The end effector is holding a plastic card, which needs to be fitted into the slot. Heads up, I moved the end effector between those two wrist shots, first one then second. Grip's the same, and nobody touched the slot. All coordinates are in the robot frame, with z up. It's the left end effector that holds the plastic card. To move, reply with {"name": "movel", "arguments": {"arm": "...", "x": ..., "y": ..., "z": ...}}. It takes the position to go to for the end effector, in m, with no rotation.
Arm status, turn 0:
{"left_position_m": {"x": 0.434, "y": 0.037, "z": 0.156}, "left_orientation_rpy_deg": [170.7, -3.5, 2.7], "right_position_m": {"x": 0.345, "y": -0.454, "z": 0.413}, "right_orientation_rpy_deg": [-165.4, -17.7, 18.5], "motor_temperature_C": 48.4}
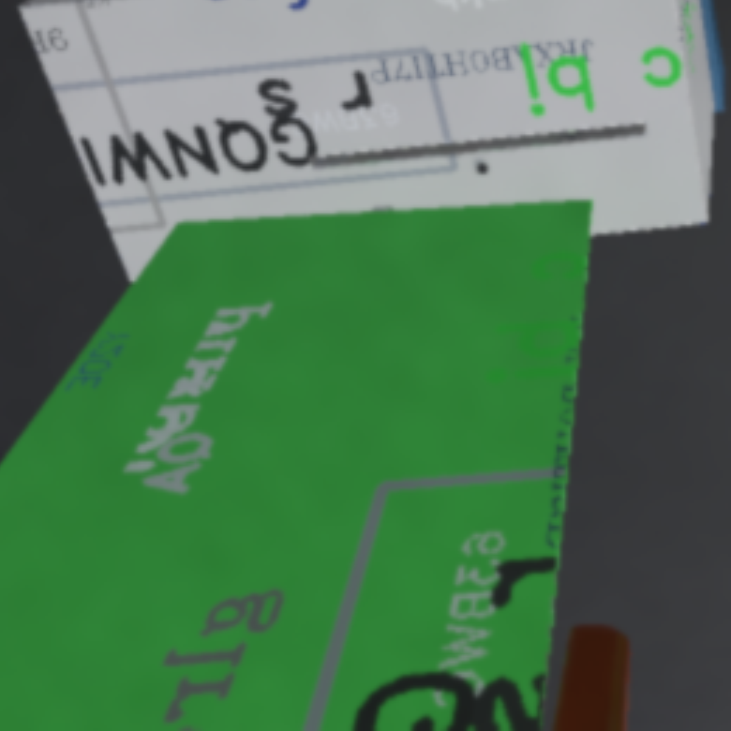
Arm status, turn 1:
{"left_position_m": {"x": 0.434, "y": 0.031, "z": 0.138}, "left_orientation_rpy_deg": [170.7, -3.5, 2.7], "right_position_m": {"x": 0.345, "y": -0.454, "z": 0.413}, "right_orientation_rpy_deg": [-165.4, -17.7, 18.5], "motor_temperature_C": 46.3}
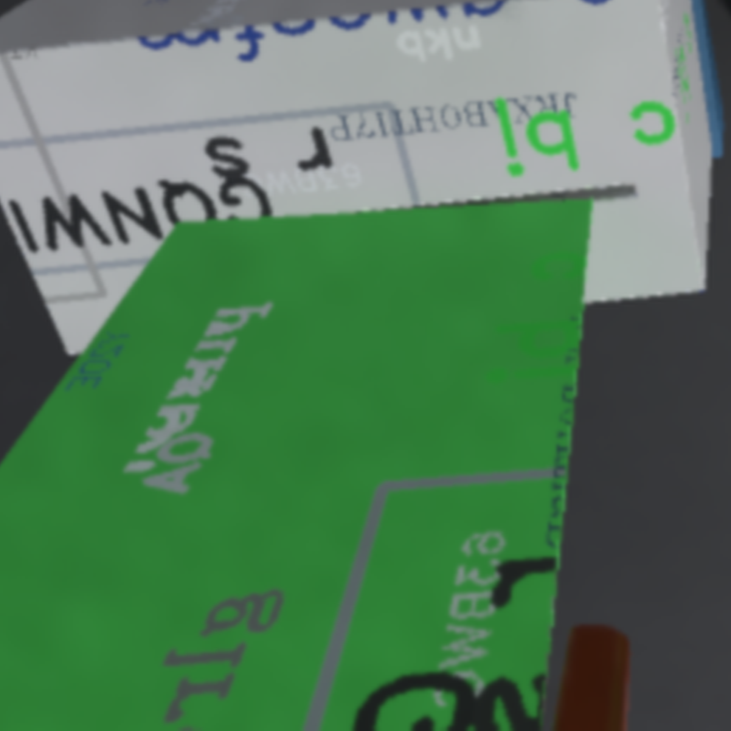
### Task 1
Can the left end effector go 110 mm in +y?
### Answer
{"name": "movel", "arguments": {"arm": "left", "x": 0.434, "y": 0.141, "z": 0.138}}
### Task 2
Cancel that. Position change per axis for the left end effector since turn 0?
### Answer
{"x": 0.000, "y": -0.006, "z": -0.018}
